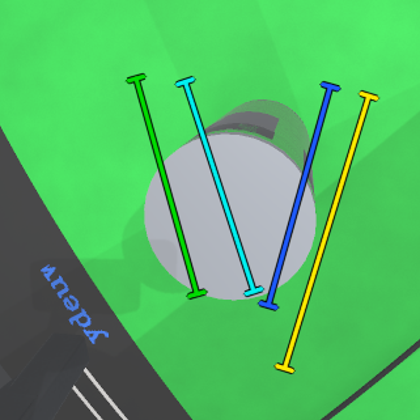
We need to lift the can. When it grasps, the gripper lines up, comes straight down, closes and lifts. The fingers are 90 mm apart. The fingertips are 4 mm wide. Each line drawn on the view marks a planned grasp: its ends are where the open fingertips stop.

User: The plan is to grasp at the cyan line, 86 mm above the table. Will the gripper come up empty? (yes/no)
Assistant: no
